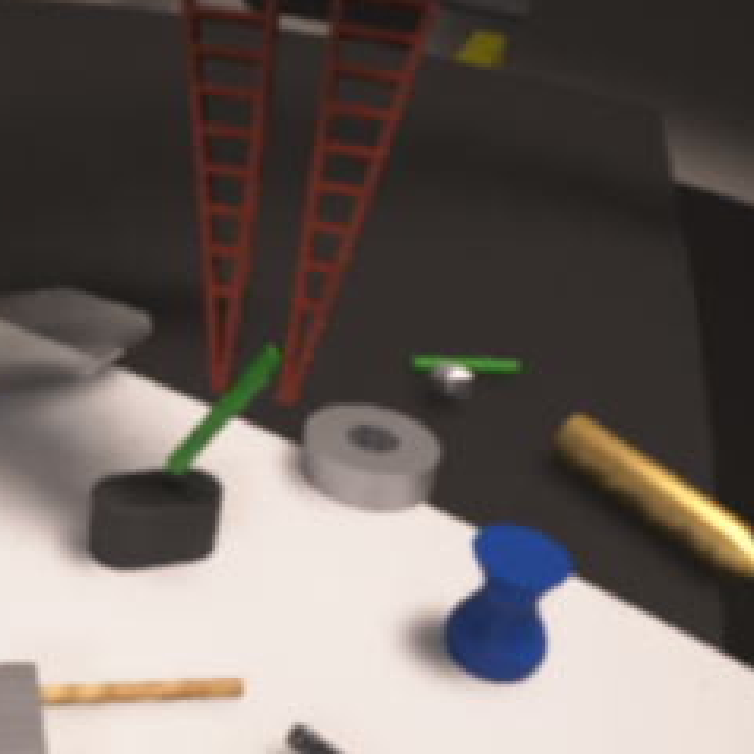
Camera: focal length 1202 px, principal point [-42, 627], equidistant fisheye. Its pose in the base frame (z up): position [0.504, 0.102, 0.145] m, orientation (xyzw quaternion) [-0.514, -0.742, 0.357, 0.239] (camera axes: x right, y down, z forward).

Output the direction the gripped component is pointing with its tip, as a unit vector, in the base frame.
[0.02, -0.52, -0.85]
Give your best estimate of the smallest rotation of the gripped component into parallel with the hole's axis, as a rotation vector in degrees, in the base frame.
[31, 1, 0]
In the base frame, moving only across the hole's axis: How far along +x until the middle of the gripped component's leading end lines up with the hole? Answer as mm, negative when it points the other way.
-5.6
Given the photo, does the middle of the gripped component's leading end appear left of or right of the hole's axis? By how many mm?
1.0 mm left
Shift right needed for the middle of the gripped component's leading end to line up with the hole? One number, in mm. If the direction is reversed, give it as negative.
1.0
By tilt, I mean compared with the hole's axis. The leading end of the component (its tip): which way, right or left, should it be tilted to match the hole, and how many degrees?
Right, 31°
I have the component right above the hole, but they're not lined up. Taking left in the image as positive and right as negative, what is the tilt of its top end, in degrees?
-31°
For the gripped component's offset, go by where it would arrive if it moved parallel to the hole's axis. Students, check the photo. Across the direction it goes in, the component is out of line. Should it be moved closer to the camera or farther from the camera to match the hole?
Farther
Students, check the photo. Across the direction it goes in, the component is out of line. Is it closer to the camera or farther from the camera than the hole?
Closer
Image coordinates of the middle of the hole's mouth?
[174, 485]
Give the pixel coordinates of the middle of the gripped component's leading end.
[172, 468]
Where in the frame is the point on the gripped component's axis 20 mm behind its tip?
[221, 414]
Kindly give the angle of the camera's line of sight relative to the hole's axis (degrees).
58
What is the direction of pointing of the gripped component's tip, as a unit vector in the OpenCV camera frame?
[-0.48, 0.57, 0.67]
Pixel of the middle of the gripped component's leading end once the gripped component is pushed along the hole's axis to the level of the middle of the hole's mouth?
[169, 496]
